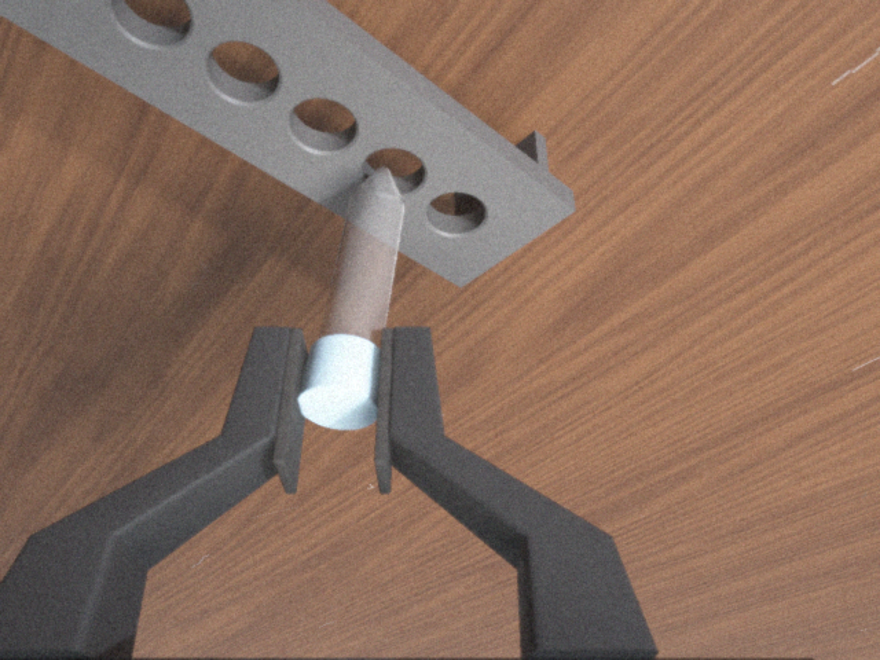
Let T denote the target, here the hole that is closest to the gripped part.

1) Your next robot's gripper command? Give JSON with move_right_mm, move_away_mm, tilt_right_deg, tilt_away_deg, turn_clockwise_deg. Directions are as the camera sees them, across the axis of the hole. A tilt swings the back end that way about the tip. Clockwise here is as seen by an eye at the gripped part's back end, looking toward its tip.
{"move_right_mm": 1.7, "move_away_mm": 0.6, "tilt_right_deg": 5, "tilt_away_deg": 1, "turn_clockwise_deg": 0}
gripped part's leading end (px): (383,171)
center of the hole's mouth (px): (393,174)
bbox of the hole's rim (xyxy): [361, 150, 424, 196]
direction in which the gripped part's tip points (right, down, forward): [0.08, -0.80, 0.60]
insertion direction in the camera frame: [0.00, -0.82, 0.58]
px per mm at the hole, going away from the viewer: 4.4
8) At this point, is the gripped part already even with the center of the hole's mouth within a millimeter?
yes
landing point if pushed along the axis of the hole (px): (383,170)
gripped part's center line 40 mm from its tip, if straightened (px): (370,370)
